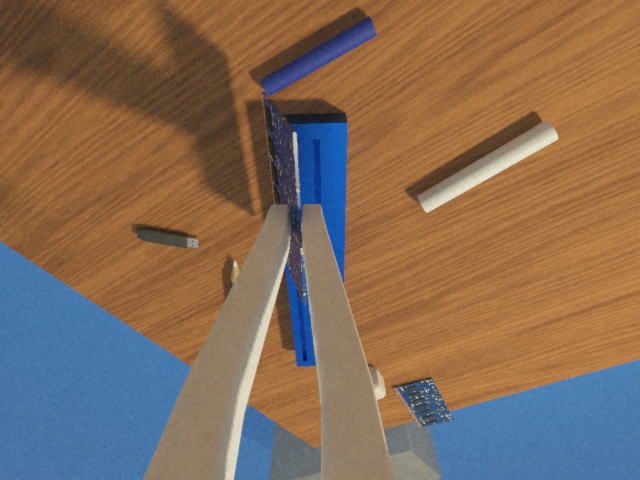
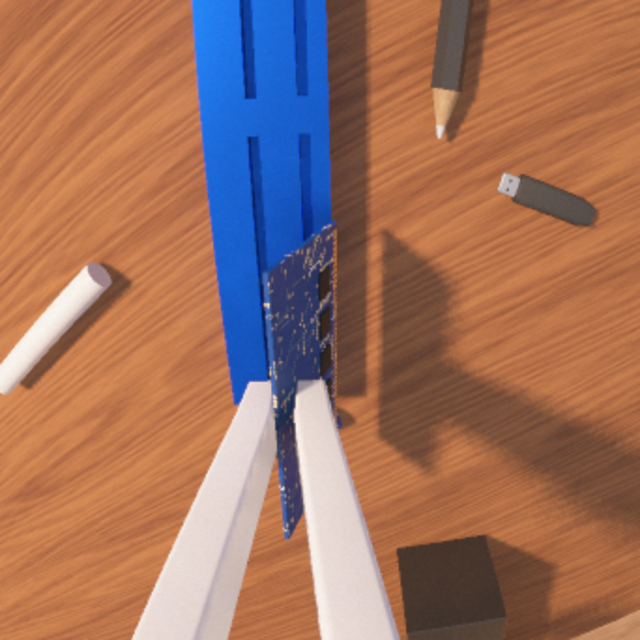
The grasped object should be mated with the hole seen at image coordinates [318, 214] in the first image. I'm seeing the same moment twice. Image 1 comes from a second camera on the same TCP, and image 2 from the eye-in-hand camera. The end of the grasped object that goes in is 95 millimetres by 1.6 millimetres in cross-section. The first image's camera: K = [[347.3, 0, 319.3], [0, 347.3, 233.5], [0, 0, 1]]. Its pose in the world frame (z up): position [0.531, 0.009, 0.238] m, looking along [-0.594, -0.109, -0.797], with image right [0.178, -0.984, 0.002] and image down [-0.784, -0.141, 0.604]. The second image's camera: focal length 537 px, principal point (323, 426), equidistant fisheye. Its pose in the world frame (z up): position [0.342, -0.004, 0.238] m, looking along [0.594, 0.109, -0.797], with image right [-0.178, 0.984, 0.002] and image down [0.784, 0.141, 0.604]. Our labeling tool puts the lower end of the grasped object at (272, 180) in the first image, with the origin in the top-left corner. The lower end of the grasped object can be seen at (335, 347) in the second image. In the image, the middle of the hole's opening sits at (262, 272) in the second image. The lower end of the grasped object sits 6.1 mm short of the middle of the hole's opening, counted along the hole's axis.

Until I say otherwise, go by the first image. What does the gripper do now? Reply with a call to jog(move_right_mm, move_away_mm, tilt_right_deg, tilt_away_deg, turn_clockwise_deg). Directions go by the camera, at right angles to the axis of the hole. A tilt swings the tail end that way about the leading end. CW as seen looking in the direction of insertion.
jog(28.8, 23.9, -19, 2, 0)
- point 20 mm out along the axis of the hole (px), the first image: (318, 233)
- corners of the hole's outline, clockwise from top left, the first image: (313, 140), (319, 140), (322, 270), (318, 270)
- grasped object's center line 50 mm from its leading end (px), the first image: (298, 231)
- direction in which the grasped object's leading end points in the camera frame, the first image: [-0.34, -0.58, 0.74]
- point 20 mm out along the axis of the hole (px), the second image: (256, 294)
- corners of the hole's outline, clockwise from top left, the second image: (248, 139), (258, 138), (277, 384), (268, 385)
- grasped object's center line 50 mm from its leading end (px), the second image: (281, 423)
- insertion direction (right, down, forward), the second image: [0.00, -0.60, 0.80]
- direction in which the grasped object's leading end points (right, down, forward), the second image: [0.33, -0.56, 0.76]
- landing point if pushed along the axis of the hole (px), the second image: (334, 339)
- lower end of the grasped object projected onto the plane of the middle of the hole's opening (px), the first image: (273, 174)
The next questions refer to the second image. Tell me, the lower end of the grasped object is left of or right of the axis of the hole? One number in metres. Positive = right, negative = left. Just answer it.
0.0283
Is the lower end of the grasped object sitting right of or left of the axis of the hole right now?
right
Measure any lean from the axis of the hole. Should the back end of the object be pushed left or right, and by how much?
Right, 20°
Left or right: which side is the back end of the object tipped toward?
Left
